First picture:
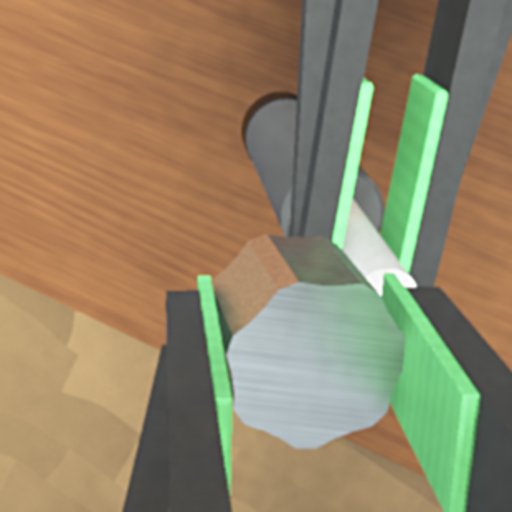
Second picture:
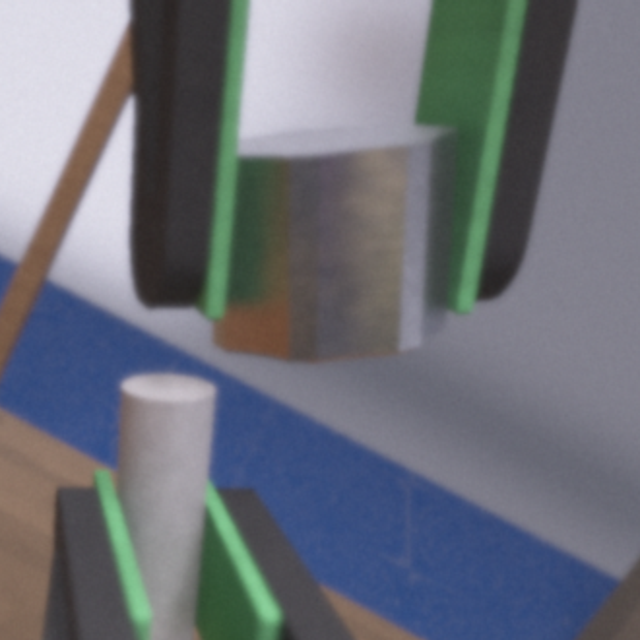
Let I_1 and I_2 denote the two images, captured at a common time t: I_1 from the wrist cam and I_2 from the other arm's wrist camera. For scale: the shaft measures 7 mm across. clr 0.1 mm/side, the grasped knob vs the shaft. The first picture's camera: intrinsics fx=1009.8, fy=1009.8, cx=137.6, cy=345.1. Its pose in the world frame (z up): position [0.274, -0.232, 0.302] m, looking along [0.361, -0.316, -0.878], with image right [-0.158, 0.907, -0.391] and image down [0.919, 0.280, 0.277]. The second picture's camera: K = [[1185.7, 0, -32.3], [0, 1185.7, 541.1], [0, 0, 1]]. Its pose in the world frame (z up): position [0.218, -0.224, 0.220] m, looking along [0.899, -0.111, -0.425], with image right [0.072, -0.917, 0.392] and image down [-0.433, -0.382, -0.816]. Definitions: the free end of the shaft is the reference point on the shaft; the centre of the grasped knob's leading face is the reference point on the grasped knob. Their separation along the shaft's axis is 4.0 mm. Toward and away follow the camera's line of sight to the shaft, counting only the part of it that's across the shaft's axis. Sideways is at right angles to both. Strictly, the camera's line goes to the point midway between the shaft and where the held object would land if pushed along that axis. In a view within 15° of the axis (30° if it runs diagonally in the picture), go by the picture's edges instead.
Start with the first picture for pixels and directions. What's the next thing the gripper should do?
Tilt the grasped knob's tail end 4° to the left and 4° nearer to the camera, pivoting on its leading end. Shift the grasped knob 10 mm to the right and 6 mm further from the camera. Then guide it straight on.
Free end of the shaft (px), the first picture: (385, 300)
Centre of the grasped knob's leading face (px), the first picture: (283, 308)
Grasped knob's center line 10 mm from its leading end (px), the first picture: (307, 349)
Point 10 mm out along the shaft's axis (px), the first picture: (407, 336)
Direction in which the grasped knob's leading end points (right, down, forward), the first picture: [-0.09, -0.41, 0.91]
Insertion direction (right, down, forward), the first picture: [0.01, -0.39, 0.92]
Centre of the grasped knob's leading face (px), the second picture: (323, 332)
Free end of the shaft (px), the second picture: (168, 387)
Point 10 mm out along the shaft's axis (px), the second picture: (178, 252)
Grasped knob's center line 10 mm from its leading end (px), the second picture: (325, 193)
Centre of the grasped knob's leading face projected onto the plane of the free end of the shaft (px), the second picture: (316, 385)
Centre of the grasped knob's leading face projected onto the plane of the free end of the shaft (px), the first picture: (278, 295)
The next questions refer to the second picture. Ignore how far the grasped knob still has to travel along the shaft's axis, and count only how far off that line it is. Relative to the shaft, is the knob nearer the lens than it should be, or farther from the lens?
Farther
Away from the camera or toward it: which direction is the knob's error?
Away from the camera.
